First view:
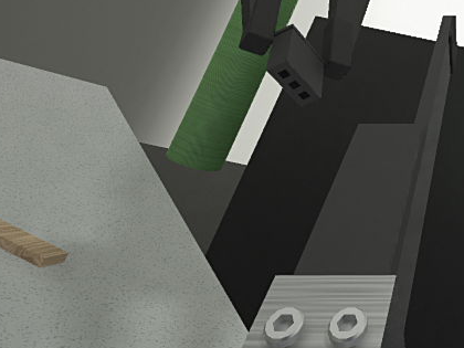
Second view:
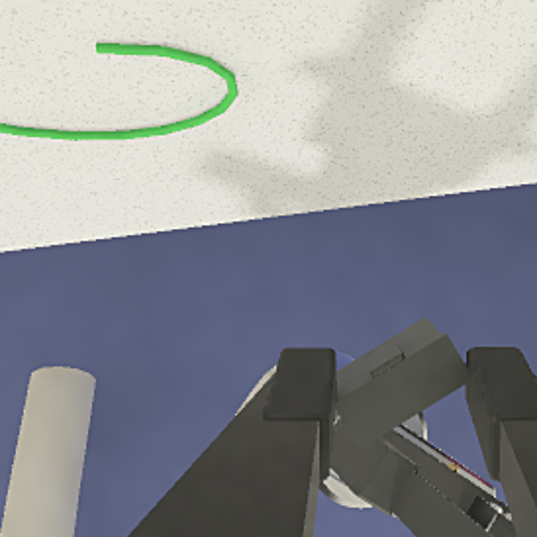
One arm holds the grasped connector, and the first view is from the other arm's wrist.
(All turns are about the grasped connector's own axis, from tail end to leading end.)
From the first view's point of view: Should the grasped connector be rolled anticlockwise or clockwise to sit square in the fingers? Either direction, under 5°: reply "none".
Anticlockwise
